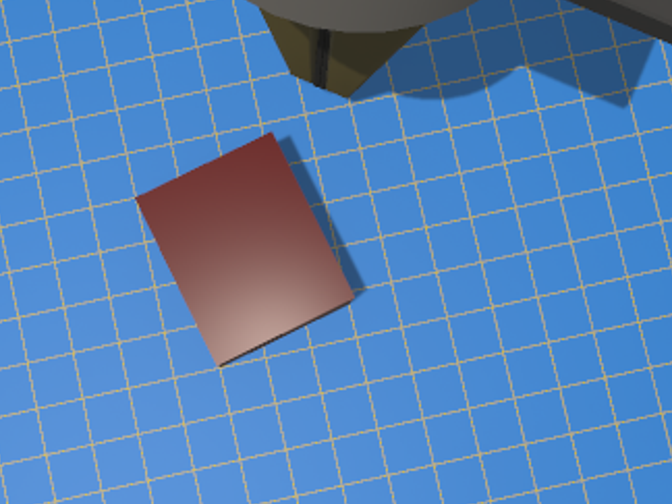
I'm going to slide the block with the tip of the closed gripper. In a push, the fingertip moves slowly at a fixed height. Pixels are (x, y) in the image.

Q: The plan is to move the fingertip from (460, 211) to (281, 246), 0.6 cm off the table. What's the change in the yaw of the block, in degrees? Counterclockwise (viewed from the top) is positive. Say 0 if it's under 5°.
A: 0
